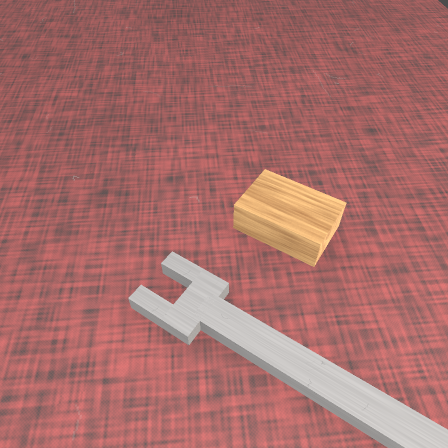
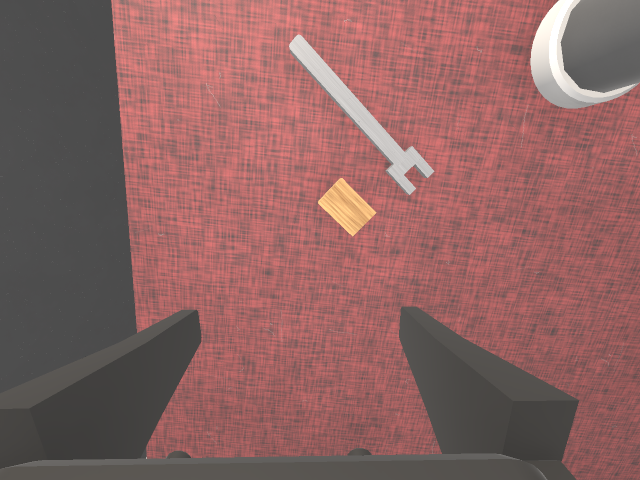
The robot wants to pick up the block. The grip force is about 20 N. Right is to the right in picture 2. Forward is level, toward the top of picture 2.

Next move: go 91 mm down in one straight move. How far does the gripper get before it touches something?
All the way
